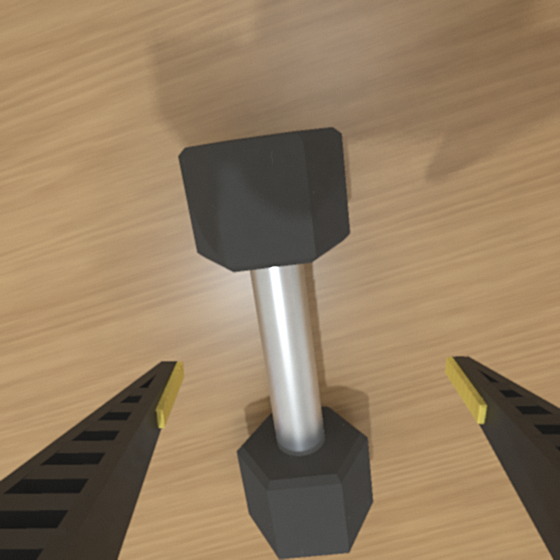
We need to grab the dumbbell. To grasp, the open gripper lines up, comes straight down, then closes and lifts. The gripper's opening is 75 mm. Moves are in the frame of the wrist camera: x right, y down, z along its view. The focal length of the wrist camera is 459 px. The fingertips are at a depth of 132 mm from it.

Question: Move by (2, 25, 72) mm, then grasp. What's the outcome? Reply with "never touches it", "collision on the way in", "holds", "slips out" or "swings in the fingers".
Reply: never touches it

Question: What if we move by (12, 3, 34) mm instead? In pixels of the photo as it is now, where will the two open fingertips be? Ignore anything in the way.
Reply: (237, 359) and (445, 356)

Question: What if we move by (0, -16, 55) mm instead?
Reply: (212, 302) and (396, 298)

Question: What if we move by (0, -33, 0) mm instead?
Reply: (184, 252) and (445, 247)
